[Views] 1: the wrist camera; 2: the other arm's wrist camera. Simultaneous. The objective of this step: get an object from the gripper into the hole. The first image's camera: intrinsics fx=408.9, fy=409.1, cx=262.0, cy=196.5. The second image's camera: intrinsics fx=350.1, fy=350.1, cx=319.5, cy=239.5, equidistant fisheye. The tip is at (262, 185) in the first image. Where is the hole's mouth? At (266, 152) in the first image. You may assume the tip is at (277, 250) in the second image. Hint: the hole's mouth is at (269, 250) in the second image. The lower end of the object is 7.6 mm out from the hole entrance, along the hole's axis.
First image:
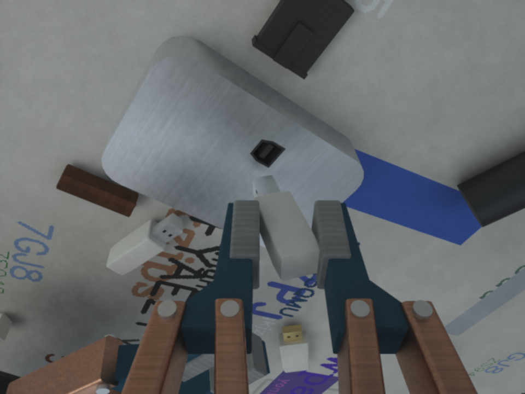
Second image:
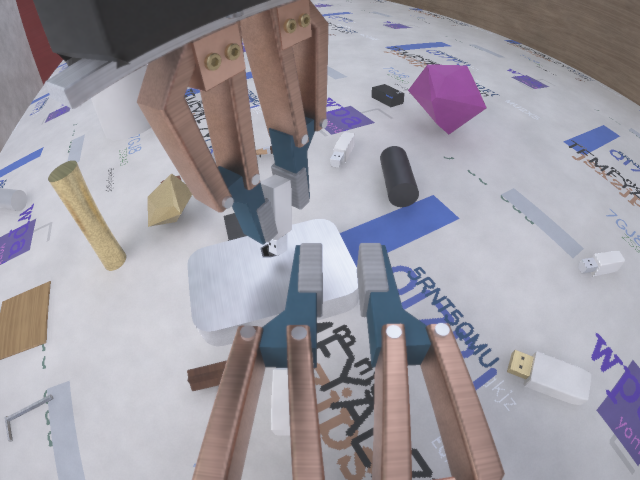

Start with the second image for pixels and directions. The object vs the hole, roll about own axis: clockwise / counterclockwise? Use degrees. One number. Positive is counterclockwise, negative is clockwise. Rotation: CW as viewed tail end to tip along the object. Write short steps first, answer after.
Across its tip, its midline runs from (272, 247) to (283, 253)
Matched to the hole, that would run from (276, 246) to (279, 255)
So it's rolled about 36° counterclockwise
Answer: 36
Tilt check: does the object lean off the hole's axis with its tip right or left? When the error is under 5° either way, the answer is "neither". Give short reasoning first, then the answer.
Tip at (277, 250)
30 mm back along its center line: (275, 201)
If it were straight, that would be at (269, 208)
The difference has a component of 7.3 px right
At about 2.08 px/mm, that's 7.3 / 2.08 = 3.5 mm
Its tail end leans asin(3.5 / 30) = 7° that way, so its tip points left
Answer: left
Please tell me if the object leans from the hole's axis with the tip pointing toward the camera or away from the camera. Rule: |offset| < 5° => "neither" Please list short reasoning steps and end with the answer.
If it were straight, the object would be seen about 42° from end-on
It's seen about 53° from end-on
Its tail end leans 53 - 42 = 11° away from the camera, so its tip points toward the camera
Answer: toward
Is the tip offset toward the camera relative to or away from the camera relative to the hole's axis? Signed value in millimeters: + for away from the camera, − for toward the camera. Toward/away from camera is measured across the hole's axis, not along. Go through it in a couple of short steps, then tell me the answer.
The second image: tip at (277, 250), hole at (269, 250)
The first image: tip at (262, 185), hole at (266, 152)
Let g be the gap along the axis, d the offset away from the second image's camera, and s the offset to the right in the second image
s ≈ 4.2 mm
In the second image it looks -1.0 mm out along the axis: 0.68 g + 0.74 d - 0.01 s = -1.0
In the first image it looks 11.6 mm out along the axis: 0.58 g - 0.56 d + 0.59 s = 11.6
Solving: g = 7.7 mm, d = -8.3 mm
Answer: -8.3
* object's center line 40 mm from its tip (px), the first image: (299, 263)
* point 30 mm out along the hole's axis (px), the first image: (274, 208)
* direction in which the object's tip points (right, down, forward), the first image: [-0.27, -0.59, 0.76]
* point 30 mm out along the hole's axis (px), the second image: (261, 211)
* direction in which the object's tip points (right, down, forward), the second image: [-0.03, 0.81, 0.58]
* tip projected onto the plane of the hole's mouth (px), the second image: (279, 259)
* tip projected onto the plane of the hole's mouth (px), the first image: (260, 172)
